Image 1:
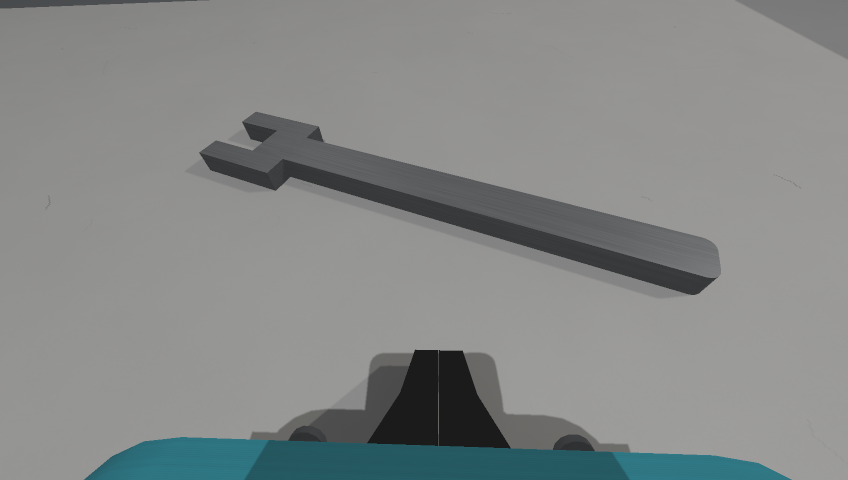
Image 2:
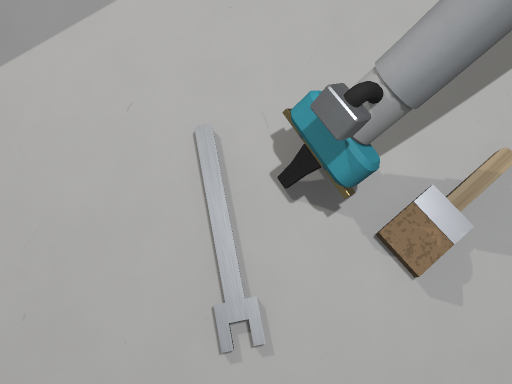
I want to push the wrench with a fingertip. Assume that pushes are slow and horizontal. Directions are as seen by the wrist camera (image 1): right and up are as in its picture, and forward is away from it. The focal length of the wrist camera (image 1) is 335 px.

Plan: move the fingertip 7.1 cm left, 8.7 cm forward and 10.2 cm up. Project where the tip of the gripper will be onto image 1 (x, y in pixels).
(301, 116)

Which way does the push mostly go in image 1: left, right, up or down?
up

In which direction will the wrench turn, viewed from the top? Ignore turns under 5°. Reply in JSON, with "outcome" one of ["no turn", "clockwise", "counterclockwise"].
{"outcome": "clockwise"}
